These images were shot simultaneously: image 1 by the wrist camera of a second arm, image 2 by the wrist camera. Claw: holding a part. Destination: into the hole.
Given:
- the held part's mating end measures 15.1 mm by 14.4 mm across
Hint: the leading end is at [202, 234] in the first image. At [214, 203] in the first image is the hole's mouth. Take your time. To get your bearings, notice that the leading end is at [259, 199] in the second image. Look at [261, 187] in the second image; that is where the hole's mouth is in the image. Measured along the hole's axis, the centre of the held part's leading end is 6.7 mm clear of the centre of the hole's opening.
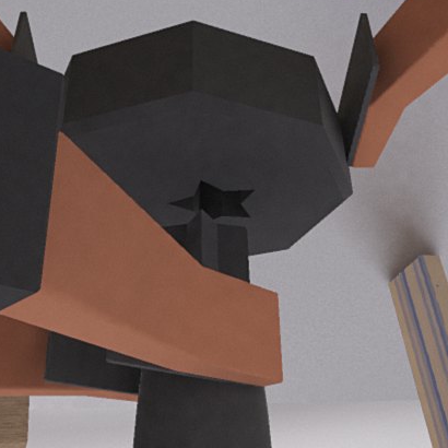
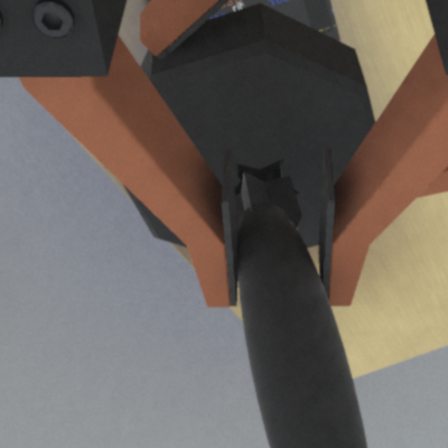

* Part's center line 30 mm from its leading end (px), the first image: [203, 412]
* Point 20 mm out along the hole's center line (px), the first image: [216, 311]
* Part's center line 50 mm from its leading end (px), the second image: [307, 397]
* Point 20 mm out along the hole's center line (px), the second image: [267, 254]
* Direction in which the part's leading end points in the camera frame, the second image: [-0.17, -0.65, 0.74]
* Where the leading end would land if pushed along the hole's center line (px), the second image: [257, 178]
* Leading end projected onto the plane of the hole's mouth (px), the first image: [202, 200]
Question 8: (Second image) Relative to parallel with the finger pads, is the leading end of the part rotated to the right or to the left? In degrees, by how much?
Left, 9°
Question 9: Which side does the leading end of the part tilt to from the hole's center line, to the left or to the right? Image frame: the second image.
Left
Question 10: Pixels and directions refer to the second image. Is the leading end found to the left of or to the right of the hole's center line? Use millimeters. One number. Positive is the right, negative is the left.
-0.5
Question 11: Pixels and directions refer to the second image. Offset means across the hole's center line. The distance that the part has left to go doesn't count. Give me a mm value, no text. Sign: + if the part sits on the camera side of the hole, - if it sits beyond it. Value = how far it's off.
2.4
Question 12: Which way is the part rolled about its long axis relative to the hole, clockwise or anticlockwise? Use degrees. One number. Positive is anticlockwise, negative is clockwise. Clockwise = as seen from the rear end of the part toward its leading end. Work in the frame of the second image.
-16
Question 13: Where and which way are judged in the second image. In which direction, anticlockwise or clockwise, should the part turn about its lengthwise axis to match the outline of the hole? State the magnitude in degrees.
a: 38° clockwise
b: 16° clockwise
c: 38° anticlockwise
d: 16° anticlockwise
d
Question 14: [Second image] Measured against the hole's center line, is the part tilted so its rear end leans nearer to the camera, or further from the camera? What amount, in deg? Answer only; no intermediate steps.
Nearer, 4°
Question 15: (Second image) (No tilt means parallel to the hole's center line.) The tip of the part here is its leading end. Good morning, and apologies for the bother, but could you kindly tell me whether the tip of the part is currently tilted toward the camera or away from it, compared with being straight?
Away
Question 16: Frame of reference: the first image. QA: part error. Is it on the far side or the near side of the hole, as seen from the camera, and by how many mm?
Near side, 1.0 mm
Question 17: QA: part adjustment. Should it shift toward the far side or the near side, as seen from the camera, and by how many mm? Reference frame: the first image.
Far side, 1.0 mm
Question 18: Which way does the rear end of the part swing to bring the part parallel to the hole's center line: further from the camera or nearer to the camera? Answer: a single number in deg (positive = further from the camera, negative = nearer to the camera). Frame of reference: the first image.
6
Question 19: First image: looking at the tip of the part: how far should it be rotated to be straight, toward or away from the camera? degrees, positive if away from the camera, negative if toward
-6°
